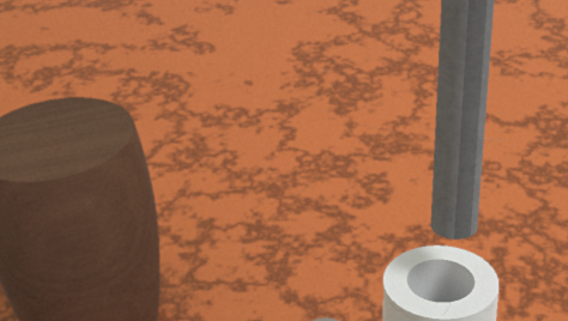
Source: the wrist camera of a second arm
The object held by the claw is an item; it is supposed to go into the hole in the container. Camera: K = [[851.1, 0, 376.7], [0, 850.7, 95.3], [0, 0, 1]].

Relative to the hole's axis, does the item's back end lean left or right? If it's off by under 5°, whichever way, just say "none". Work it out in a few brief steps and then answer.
Tip at (453, 226)
20 mm back along its center line: (465, 34)
If it were straight, that would be at (463, 36)
The difference has a component of 2.5 px right
At about 11.47 px/mm, that's 2.5 / 11.47 = 0.2 mm
Its back end leans asin(0.2 / 20) = 1° that way, so its tip points left
Answer: none
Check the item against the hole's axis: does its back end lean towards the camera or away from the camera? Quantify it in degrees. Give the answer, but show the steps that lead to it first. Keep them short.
Tip at (453, 226)
20 mm back along its center line: (465, 34)
If it were straight, that would be at (463, 36)
The difference has a component of 2.0 px away from the camera
At about 4.3 px/mm, that's 2.0 / 4.3 = 0.5 mm
Its back end leans asin(0.5 / 20) = 1° that way, so its tip points towards the camera
Answer: 1° away
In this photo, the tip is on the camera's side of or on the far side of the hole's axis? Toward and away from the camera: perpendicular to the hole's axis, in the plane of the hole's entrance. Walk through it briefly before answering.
Tip at (453, 226), hole at (440, 280)
Gap along the axis ≈ 5.5 mm
Pushed straight in, it lands at (451, 271)
Its miss has a component of 9.6 px away from the camera
Scale that way ≈ 6.3 px/mm
Offset = 9.6 / 6.3 = 1.5 mm
Answer: far side
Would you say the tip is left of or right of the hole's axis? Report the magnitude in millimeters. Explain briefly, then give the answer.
Tip at (453, 226), hole at (440, 280)
Gap along the axis ≈ 5.5 mm
Pushed straight in, it lands at (451, 271)
Its miss has a component of 10.6 px right
Scale that way ≈ 10.05 px/mm
Offset = 10.6 / 10.05 = 1.1 mm
Answer: 1.1 mm right
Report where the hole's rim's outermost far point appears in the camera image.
(441, 259)
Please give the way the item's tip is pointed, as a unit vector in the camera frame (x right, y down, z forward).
[-0.01, 0.91, 0.42]
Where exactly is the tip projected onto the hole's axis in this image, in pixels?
(442, 234)
